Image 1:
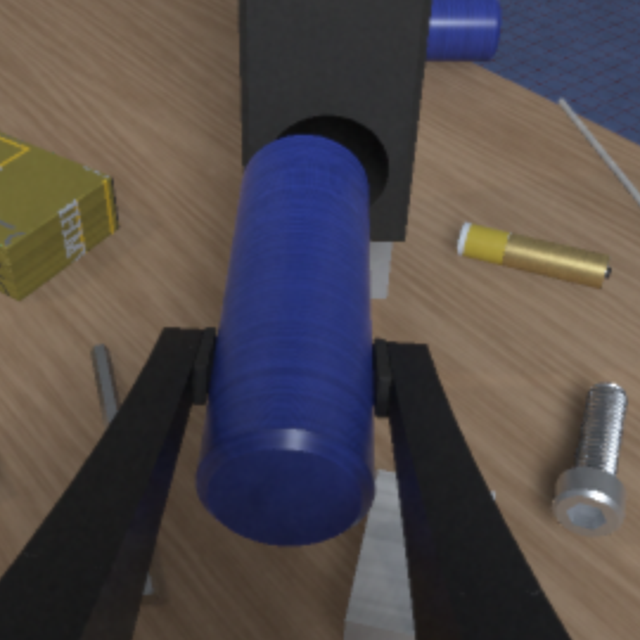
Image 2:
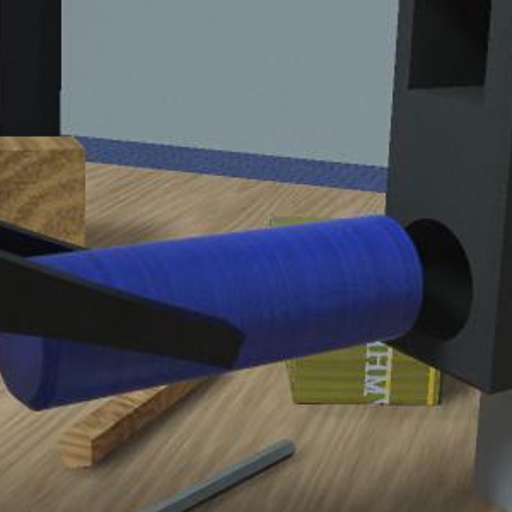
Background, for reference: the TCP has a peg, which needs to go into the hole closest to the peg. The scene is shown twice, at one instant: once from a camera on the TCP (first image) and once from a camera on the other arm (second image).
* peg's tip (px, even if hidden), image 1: x=304, y=186
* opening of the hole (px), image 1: x=327, y=170
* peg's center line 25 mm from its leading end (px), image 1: x=300, y=256
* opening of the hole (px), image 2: x=430, y=280
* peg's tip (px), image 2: x=389, y=275
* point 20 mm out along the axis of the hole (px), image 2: x=358, y=293
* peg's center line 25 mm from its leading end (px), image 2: x=294, y=291
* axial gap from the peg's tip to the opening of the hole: 8 mm
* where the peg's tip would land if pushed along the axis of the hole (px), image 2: x=416, y=271
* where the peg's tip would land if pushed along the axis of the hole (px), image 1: x=306, y=166
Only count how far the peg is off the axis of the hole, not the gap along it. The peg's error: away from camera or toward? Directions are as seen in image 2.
Away from the camera.
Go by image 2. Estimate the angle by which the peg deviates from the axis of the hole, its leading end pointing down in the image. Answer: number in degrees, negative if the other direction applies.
0.0
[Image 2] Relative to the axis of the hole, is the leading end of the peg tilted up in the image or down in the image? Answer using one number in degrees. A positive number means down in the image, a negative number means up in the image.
0.0
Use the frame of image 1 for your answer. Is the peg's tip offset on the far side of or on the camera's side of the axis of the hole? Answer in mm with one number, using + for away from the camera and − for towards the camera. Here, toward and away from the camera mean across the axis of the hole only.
-1
